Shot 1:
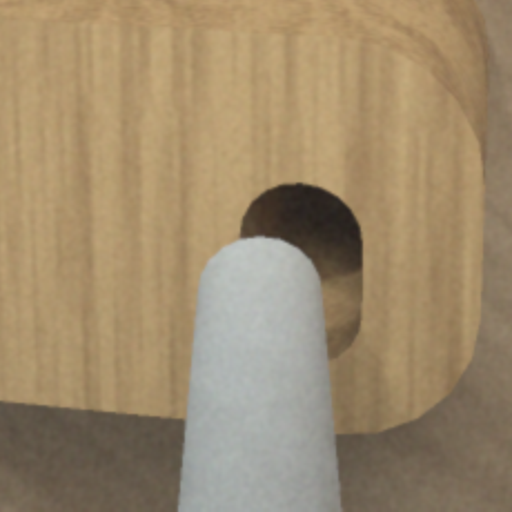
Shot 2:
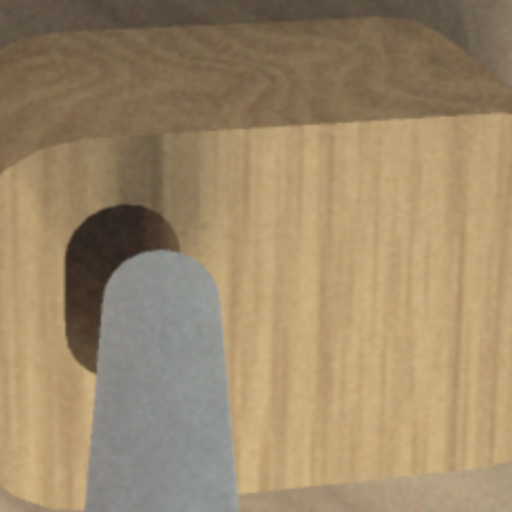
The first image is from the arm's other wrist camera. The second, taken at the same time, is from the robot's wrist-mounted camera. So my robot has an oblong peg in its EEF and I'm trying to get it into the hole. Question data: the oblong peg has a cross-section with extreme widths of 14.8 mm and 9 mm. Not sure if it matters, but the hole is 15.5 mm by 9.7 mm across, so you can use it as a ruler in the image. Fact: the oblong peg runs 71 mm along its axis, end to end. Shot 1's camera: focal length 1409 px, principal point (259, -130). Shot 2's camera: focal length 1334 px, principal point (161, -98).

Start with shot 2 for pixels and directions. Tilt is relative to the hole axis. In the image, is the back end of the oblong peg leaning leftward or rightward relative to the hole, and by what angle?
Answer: Leftward, 9°
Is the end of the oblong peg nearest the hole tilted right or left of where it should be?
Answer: right
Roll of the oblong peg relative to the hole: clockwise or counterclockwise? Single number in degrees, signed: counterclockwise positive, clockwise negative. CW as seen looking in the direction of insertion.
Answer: 0
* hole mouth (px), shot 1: (300, 275)
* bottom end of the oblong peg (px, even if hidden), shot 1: (259, 327)
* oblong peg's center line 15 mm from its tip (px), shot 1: (259, 449)
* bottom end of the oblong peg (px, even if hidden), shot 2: (161, 335)
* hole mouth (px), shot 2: (123, 292)
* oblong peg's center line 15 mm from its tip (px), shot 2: (161, 452)
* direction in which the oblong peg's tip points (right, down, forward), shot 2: [0.00, -0.19, 0.98]
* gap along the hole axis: 7.9 mm
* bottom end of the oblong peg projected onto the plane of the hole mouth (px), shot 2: (145, 288)
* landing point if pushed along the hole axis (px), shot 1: (276, 275)
